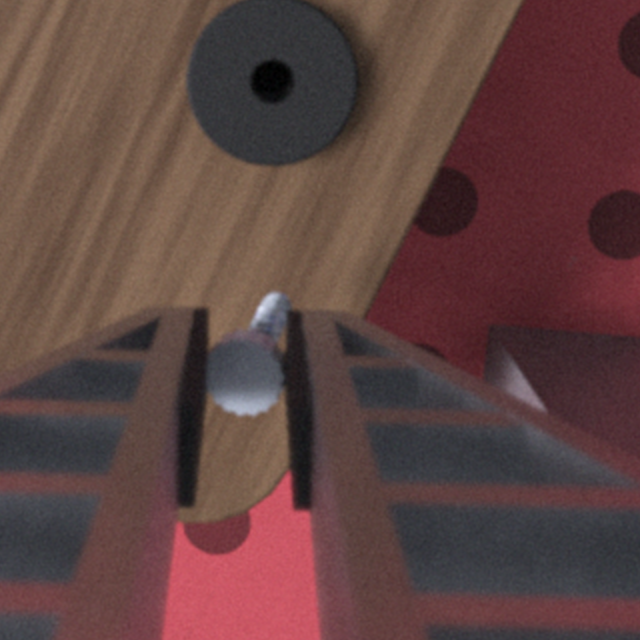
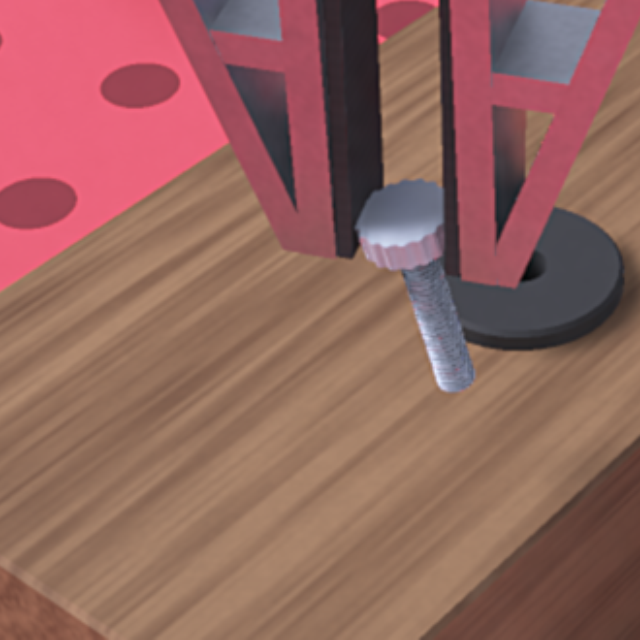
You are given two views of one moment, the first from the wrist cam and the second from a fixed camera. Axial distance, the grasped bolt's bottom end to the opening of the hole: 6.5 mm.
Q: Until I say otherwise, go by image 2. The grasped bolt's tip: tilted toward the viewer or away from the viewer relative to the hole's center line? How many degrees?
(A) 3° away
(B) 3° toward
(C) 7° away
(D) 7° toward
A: A

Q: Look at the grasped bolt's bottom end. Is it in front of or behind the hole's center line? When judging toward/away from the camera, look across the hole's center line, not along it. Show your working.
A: Tip at [457, 379], hole at [521, 264]
Gap along the axis ≈ 6.5 mm
Pushed straight in, it lands at [458, 441]
Its miss has a component of 174.3 px toward the viewer
Scale that way ≈ 8.21 px/mm
Offset = 174.3 / 8.21 = 21.2 mm
Answer: In front

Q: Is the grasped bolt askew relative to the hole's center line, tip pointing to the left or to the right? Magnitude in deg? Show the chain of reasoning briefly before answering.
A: Tip at [457, 379]
10 mm back along its center line: [427, 287]
If it were straight, that would be at [455, 279]
The difference has a component of 27.8 px to the left
At about 13.48 px/mm, that's 27.8 / 13.48 = 2.1 mm
Its rear end leans asin(2.1 / 10) = 12° that way, so its tip points to the right
Answer: Right, 12°
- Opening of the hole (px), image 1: [272, 81]
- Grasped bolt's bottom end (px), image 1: [277, 306]
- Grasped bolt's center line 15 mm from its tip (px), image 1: [249, 365]
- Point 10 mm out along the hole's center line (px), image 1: [273, 90]
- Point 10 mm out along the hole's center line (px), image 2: [520, 172]
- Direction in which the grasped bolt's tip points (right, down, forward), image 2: [0.15, 0.79, 0.59]
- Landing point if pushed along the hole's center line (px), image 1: [276, 290]
